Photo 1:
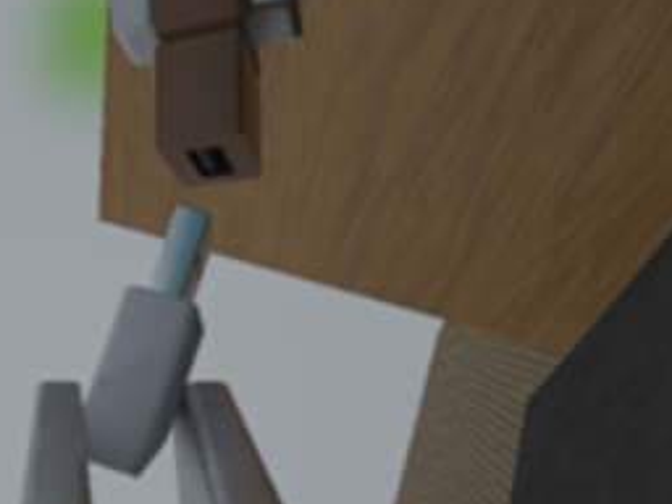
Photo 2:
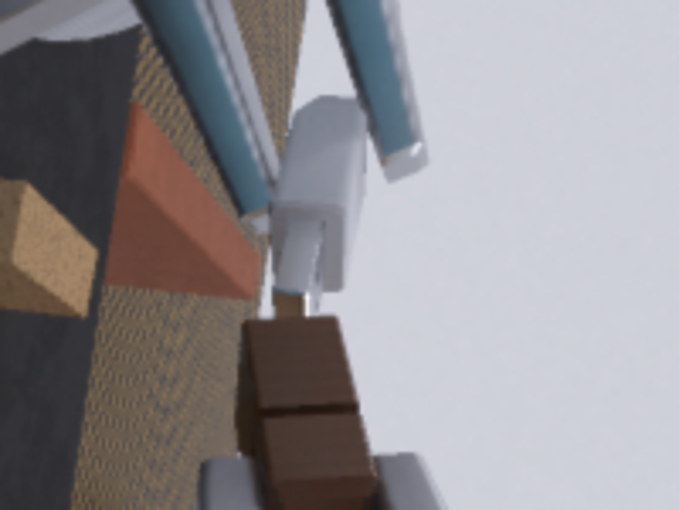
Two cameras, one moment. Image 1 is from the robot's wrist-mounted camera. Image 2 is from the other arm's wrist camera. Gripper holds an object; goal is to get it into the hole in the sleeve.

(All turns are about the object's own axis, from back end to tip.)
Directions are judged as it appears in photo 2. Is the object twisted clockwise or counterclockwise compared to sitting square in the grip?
clockwise
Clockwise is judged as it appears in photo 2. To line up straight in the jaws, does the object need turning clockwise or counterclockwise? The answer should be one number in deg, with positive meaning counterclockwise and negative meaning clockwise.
18
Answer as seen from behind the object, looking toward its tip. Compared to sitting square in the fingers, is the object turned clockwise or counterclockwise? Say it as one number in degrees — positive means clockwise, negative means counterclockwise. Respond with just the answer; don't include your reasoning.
-18
